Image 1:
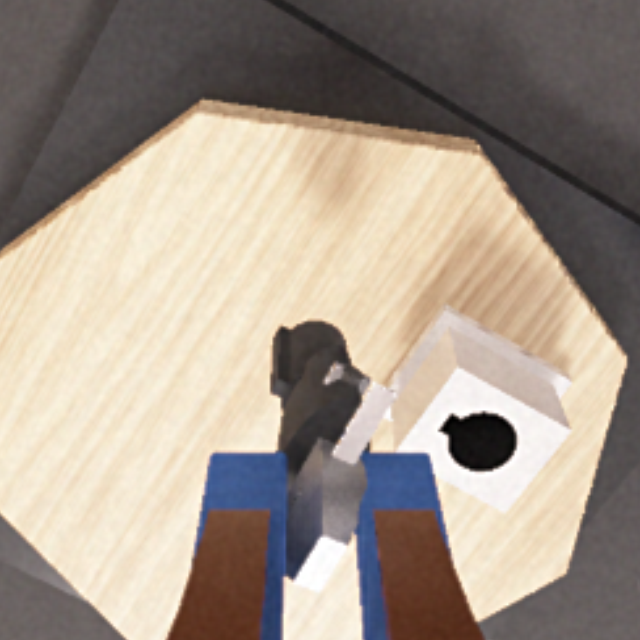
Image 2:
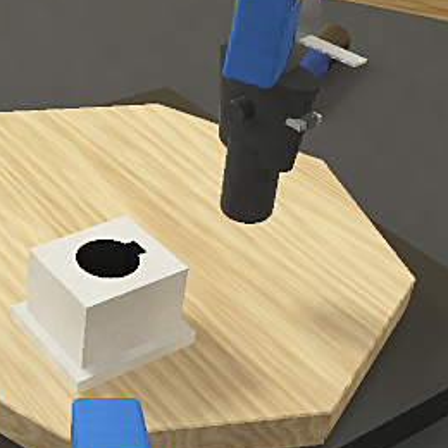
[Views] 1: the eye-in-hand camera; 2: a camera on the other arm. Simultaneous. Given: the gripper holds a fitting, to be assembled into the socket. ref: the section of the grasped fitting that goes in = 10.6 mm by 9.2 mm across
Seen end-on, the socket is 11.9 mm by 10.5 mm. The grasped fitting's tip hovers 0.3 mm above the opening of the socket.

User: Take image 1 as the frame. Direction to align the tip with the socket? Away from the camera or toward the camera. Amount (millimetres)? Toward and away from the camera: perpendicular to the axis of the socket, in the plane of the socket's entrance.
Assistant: away, 18.3 mm
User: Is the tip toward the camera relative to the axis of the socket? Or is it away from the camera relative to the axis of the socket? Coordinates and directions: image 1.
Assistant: toward
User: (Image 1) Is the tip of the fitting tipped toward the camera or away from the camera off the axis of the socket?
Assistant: toward
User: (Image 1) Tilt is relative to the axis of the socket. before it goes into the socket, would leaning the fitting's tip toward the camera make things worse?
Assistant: yes
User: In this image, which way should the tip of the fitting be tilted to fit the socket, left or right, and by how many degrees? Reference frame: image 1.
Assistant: Right, 2 degrees
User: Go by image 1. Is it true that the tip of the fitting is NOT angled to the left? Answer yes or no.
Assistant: no
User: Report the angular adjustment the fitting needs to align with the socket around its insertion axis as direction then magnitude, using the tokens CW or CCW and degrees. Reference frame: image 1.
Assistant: CW 5
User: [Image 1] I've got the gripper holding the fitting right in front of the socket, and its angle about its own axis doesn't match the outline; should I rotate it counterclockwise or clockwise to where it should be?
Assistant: Rotate it 5° clockwise.
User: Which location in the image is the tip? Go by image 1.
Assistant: (314, 347)
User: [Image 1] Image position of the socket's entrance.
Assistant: (482, 442)
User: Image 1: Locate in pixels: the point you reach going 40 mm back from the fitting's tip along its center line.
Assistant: (319, 530)
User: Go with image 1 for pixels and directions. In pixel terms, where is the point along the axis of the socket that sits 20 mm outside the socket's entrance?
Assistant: (501, 528)
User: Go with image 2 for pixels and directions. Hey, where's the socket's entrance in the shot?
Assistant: (107, 258)
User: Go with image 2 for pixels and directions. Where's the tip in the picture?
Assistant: (245, 208)
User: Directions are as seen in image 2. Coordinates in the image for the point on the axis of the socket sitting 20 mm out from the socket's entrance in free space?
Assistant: (117, 152)
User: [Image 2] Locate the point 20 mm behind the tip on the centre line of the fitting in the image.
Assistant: (261, 109)
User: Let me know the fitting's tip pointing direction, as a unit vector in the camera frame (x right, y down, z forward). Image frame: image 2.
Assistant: [0.02, 0.81, 0.58]
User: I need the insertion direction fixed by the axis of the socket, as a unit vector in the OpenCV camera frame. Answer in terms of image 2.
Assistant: [-0.02, 0.82, 0.57]
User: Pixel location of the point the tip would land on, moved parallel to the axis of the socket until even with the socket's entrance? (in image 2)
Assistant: (245, 210)
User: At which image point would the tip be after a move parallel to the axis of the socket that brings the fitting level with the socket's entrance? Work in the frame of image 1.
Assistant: (314, 346)
